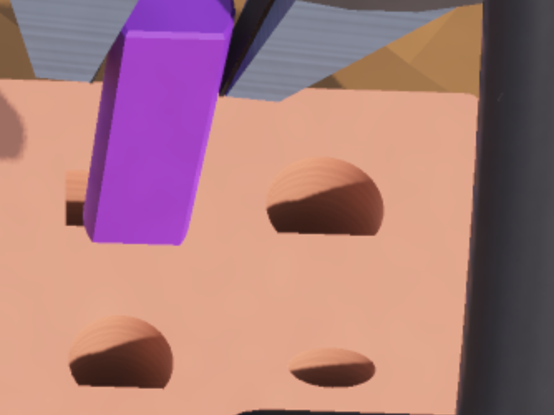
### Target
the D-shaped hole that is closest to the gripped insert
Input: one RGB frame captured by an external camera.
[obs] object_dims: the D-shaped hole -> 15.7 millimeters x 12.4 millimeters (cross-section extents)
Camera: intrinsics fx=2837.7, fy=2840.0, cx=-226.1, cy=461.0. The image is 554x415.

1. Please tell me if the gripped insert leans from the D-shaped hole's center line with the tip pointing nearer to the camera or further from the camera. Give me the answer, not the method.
Further
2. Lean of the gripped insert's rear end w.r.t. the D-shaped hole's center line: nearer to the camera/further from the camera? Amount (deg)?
Nearer, 3°
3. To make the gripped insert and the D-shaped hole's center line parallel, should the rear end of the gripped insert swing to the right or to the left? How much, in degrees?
0°
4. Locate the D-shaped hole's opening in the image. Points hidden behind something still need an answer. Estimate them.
(121, 360)
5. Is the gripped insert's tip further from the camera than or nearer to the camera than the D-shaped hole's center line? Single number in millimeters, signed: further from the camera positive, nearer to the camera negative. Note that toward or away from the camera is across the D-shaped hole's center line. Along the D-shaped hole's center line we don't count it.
+8.3
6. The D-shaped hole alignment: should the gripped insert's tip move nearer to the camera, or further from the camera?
Nearer
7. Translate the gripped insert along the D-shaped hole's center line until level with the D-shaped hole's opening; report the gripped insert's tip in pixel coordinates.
(119, 311)
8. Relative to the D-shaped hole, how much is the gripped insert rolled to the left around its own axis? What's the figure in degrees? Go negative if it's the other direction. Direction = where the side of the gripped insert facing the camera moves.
0
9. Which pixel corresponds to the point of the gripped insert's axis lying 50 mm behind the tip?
(172, 24)
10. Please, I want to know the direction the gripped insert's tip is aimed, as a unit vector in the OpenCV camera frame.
[0.02, 0.42, 0.91]
